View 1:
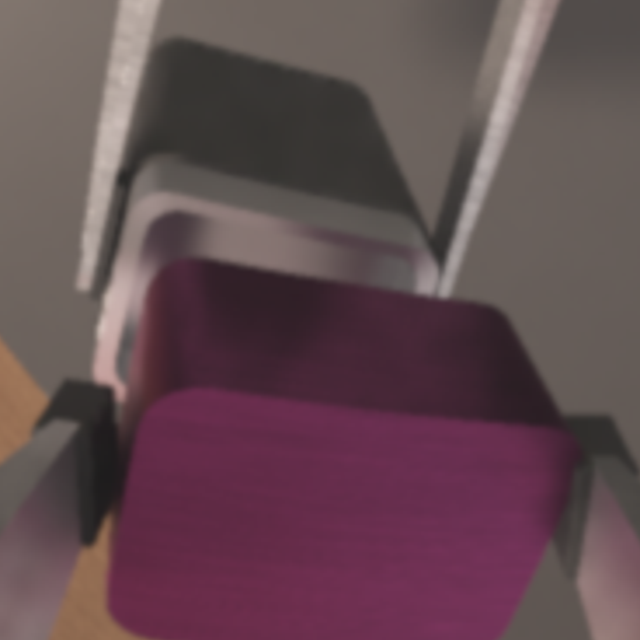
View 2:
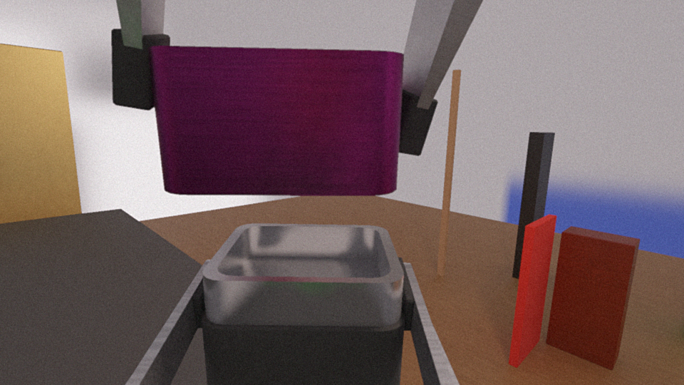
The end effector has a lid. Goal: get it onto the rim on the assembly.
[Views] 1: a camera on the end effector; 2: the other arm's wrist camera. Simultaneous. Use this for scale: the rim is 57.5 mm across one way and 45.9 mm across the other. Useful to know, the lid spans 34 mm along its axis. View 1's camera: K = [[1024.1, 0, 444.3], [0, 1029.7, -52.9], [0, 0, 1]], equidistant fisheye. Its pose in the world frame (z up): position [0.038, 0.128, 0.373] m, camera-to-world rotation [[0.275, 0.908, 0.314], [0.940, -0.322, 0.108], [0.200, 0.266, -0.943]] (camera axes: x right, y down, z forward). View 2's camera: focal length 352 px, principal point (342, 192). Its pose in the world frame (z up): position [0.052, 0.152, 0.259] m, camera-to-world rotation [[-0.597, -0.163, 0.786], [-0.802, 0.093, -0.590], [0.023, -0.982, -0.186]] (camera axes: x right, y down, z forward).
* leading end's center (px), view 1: (311, 406)
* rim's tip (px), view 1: (263, 329)
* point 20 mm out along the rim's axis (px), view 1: (272, 392)
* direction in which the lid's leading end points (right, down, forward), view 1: [-0.23, -0.21, 0.95]
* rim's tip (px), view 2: (308, 247)
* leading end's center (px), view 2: (289, 175)
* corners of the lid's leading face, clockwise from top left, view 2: (151, 195), (214, 161), (375, 162), (402, 196)
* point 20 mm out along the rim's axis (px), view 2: (308, 189)
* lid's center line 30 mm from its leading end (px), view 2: (286, 73)
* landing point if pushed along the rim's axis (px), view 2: (290, 249)
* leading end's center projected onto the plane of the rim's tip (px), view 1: (297, 326)
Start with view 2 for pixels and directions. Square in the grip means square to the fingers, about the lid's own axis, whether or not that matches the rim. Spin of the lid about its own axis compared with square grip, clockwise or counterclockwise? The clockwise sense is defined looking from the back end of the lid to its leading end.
clockwise
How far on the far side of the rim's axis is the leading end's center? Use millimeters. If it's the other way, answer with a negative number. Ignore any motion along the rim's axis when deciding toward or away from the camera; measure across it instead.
-1.4
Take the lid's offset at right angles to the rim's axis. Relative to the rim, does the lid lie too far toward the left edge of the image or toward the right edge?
It lies too far toward the left edge.
